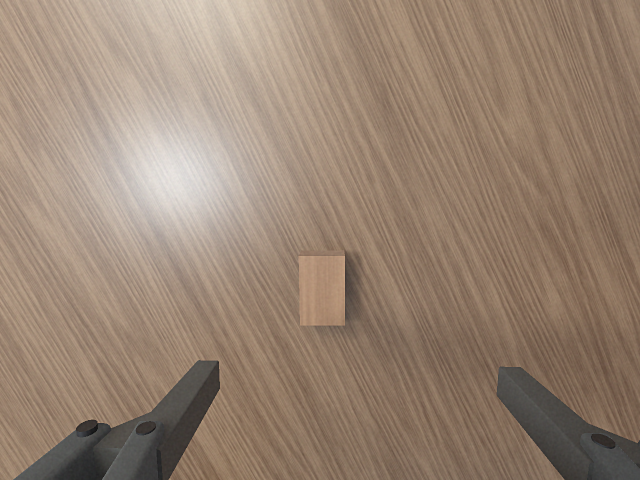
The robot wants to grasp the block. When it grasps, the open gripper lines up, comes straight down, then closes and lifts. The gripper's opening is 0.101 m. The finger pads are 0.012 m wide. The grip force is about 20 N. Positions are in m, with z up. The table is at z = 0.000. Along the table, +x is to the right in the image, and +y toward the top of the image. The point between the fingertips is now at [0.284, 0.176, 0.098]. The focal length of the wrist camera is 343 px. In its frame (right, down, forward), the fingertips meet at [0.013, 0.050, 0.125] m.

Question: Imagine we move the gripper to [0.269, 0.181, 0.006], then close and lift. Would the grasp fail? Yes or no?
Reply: No

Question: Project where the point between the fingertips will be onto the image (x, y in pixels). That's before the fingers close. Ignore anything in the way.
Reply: [322, 290]

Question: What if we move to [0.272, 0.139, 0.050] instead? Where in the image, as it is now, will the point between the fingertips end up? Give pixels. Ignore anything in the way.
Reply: [324, 393]

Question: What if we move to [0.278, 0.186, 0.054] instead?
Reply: [338, 310]

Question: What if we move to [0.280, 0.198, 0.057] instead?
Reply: [341, 288]

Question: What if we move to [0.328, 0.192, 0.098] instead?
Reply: [480, 337]

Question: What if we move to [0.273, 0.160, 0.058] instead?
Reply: [327, 363]

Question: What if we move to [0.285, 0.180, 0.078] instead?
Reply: [355, 343]

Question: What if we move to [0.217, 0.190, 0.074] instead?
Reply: [198, 315]

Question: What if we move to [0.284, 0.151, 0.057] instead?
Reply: [349, 379]
